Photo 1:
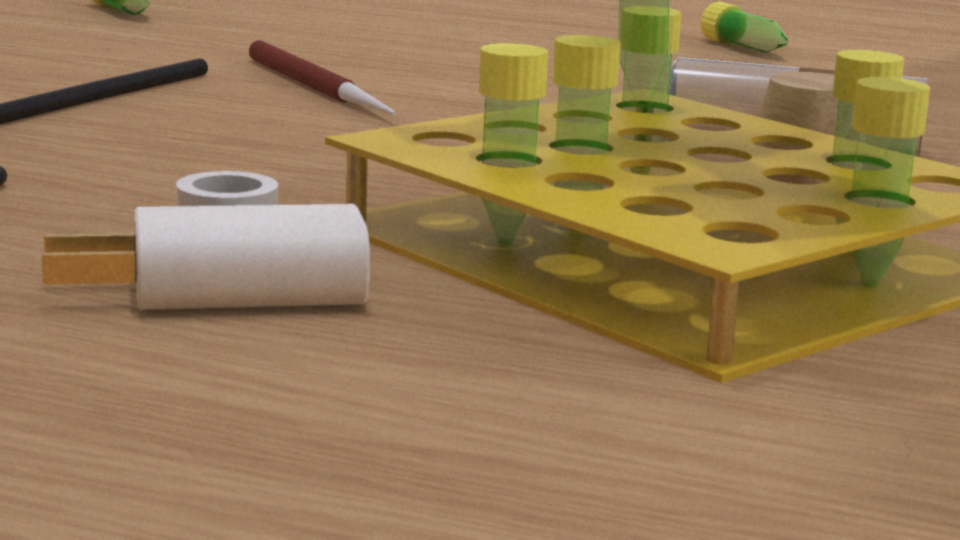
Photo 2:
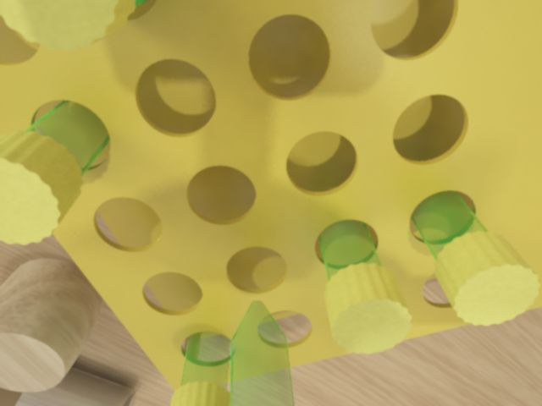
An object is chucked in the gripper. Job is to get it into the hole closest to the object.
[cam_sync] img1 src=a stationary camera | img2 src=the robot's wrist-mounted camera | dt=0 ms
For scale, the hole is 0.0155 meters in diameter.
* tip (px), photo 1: (642, 102)
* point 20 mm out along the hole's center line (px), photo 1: (654, 54)

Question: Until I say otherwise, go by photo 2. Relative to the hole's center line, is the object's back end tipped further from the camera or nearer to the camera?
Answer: further

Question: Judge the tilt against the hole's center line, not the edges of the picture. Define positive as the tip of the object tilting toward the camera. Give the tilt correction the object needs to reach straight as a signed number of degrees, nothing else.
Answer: -2
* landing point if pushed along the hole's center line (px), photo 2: (256, 283)
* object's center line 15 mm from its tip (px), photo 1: (643, 41)
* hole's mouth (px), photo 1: (648, 134)
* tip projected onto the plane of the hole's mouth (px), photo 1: (640, 130)
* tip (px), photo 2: (256, 304)
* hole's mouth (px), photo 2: (256, 270)

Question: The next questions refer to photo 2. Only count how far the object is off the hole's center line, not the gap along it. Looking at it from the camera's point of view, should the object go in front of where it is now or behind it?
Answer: front

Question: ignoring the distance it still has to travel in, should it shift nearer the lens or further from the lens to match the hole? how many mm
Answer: nearer the lens, 4 mm
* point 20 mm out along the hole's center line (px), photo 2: (257, 334)

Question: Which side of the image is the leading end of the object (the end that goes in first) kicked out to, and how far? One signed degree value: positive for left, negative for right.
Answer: 2°

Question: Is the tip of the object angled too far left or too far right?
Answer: Too far left
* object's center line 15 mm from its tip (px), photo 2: (259, 358)

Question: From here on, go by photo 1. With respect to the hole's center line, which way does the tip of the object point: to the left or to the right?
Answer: right

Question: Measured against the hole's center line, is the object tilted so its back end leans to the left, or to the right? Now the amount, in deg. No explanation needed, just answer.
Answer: left, 3°
